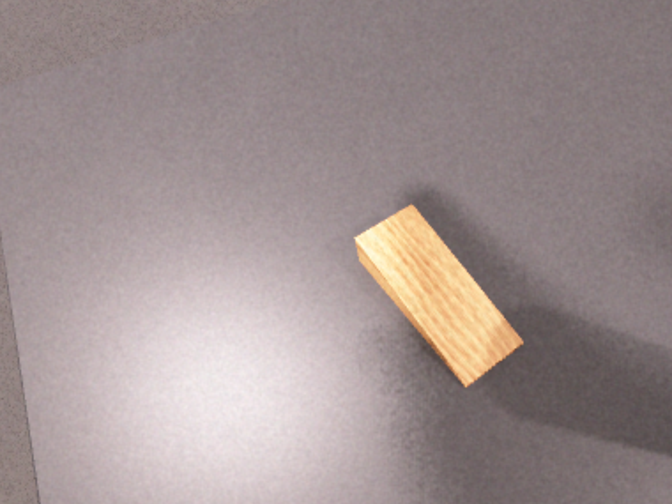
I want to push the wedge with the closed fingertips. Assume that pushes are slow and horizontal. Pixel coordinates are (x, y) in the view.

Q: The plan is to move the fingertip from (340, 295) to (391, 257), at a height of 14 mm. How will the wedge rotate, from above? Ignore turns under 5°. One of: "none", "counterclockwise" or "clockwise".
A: clockwise

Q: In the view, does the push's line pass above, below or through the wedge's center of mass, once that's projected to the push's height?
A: Above it

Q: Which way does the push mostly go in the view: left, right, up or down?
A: right
